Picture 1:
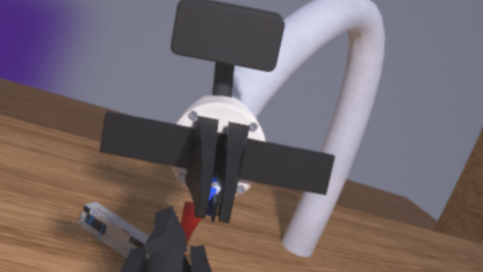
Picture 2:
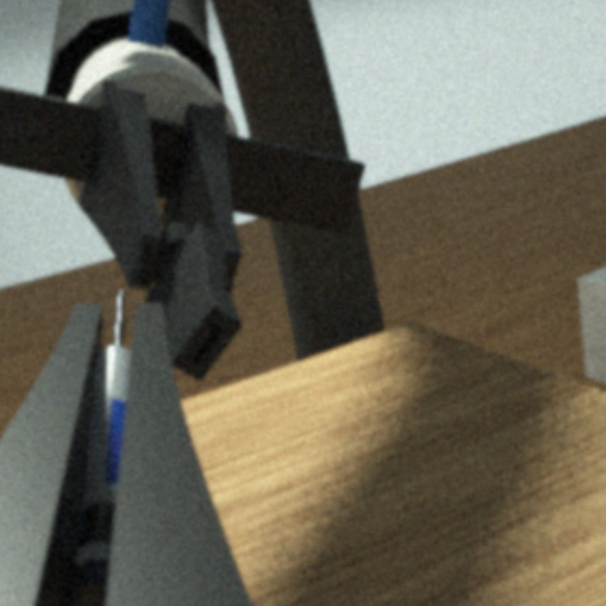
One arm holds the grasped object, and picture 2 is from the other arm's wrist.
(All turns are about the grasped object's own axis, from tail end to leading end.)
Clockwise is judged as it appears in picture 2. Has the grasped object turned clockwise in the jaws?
Yes
